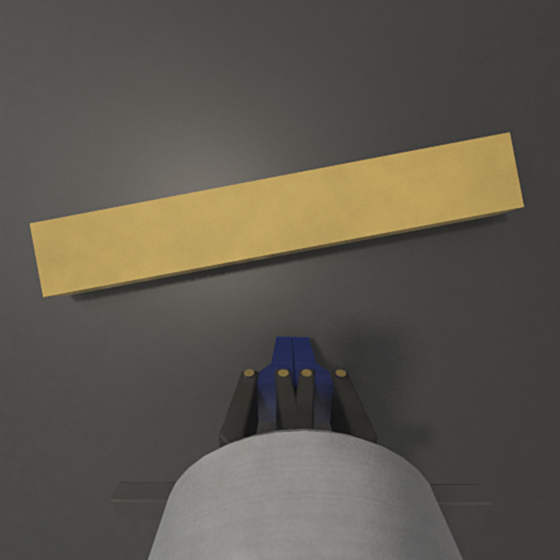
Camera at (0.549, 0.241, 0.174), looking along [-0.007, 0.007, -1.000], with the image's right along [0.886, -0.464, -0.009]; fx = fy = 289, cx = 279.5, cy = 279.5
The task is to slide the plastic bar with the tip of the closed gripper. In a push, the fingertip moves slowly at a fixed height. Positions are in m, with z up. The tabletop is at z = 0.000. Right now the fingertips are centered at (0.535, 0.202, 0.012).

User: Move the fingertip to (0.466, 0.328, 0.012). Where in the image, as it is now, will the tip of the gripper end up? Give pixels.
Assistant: (81, 212)

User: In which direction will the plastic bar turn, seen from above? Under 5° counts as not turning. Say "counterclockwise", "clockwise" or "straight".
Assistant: clockwise
